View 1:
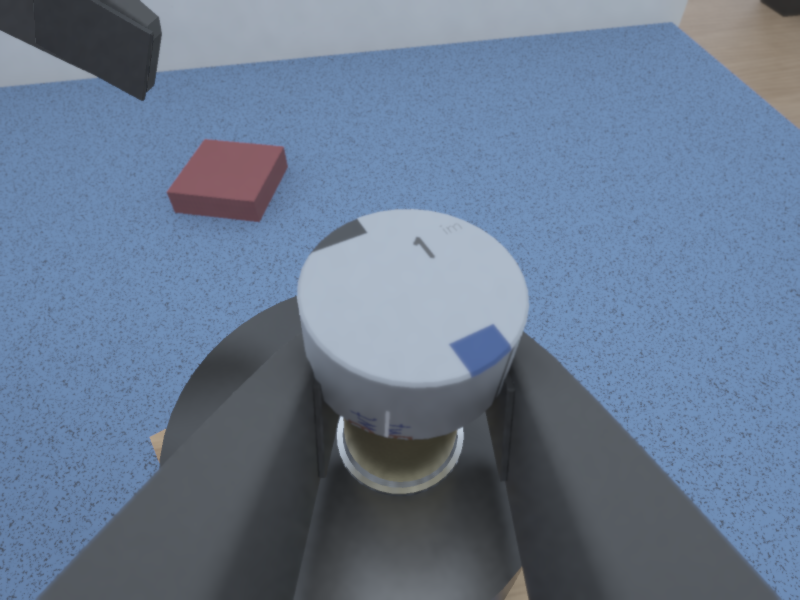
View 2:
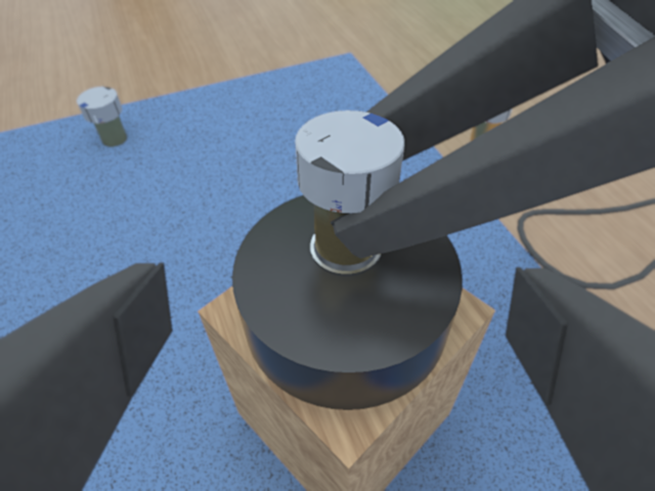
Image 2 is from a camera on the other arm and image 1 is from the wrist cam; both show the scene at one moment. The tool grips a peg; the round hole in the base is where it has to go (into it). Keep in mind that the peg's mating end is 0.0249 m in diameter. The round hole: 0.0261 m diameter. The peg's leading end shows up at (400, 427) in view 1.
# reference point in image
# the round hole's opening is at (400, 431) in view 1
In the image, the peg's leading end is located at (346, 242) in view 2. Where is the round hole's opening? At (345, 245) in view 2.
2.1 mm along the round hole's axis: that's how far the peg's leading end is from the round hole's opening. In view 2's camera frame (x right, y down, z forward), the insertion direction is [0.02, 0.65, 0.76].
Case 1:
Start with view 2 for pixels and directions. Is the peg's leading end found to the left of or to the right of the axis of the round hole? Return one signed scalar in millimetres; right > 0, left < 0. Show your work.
Tip at (346, 242), round hole at (345, 245)
Gap along the axis ≈ 2.1 mm
Pushed straight in, it lands at (345, 245)
Its miss has a component of 0.0 px left
Scale that way ≈ 2.48 px/mm
Offset = 0.0 / 2.48 = 0.0 mm
=> 0.0

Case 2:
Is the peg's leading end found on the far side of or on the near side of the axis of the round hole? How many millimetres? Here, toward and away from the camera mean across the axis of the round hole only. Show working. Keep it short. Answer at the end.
View 2: tip at (346, 242), round hole at (345, 245)
View 1: tip at (400, 427), round hole at (400, 431)
Let g be the gap along the axis, d the offset away from view 2's camera, and s the offset to the right in view 2
s ≈ 0.0 mm
In view 2 it looks 1.3 mm out along the axis: 0.65 g + 0.76 d = 1.3
In view 1 it looks 0.0 mm across the axis (right is positive): 0.96 d - 0.26 s = 0.0
Solving: g = 2.0 mm, d = 0.0 mm
=> 0.0 mm

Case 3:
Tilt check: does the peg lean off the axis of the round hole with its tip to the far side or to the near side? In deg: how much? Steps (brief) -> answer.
If it were straight, the peg would be seen about 41° from end-on
It's seen about 44° from end-on
Its back end leans 44 - 41 = 3° to the far side, so its tip points to the near side
=> 3° to the near side

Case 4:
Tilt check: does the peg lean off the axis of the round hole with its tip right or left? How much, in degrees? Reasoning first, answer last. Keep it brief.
Tip at (346, 242)
30 mm back along its center line: (348, 183)
If it were straight, that would be at (346, 186)
The difference has a component of 1.2 px right
At about 2.82 px/mm, that's 1.2 / 2.82 = 0.4 mm
Its back end leans asin(0.4 / 30) = 1° that way, so its tip points left
=> 1° left

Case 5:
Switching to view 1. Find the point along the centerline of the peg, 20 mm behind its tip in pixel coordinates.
(404, 380)

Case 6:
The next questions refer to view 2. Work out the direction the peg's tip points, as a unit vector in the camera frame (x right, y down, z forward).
[0.00, 0.70, 0.72]

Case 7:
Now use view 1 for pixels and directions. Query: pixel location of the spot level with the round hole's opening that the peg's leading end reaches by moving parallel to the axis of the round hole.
(400, 431)

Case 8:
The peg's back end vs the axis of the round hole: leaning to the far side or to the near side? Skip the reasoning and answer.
Near side

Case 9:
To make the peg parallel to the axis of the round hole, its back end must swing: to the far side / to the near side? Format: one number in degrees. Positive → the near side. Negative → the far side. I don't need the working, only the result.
-2
